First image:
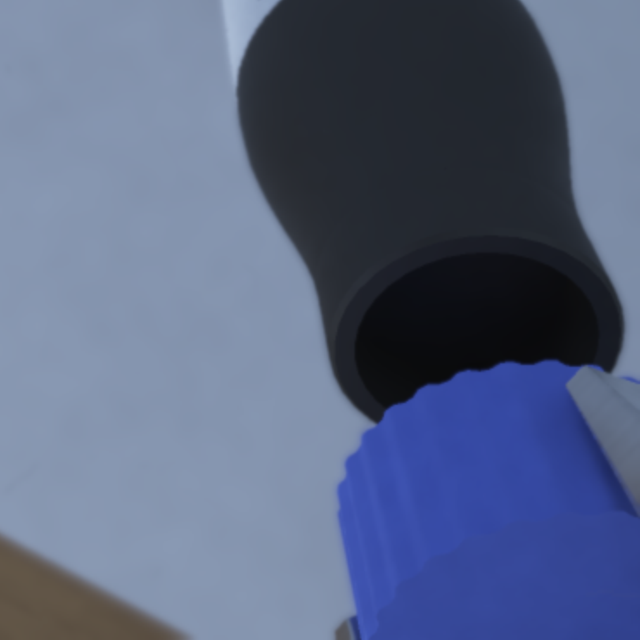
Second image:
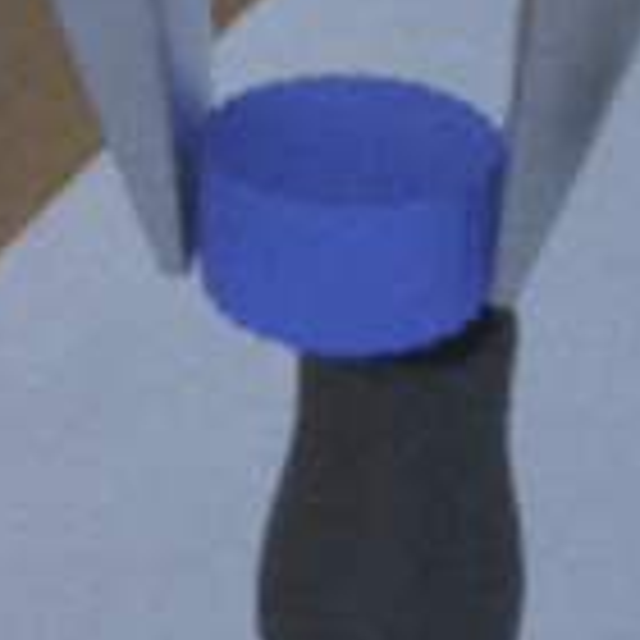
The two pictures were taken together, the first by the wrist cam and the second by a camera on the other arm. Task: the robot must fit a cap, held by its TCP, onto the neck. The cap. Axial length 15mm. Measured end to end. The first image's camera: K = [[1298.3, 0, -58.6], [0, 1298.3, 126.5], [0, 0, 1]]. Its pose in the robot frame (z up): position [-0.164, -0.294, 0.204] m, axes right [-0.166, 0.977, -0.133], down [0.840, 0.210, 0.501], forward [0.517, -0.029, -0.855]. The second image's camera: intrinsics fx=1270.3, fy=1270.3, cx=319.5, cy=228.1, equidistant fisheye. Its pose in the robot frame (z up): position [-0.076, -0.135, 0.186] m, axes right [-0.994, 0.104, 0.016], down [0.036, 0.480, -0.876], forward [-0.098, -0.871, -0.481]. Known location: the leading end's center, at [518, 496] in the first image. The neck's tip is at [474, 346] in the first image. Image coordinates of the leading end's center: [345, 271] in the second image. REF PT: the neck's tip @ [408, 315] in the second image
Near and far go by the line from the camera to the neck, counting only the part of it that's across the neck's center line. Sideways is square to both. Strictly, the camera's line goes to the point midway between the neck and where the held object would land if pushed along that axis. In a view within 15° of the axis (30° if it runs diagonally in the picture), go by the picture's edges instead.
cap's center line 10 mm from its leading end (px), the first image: [553, 595]
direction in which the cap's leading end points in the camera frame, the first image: [0.11, -0.50, 0.86]
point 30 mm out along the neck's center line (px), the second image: [423, 53]
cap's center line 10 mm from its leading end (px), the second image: [348, 183]
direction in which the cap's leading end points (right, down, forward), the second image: [-0.02, 0.87, 0.50]
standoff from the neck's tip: 8.7 mm
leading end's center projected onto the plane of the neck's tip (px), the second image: [343, 343]
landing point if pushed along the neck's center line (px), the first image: [494, 423]
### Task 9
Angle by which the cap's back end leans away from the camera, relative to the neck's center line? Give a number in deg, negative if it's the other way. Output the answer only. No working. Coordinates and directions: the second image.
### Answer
-1
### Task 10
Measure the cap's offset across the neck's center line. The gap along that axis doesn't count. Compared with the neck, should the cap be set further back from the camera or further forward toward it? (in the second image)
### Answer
Further back
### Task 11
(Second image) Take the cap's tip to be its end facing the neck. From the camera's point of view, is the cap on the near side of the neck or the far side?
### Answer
The near side.
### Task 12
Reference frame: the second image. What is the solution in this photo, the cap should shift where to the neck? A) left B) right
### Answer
B
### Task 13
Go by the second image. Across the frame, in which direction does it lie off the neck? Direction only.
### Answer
left
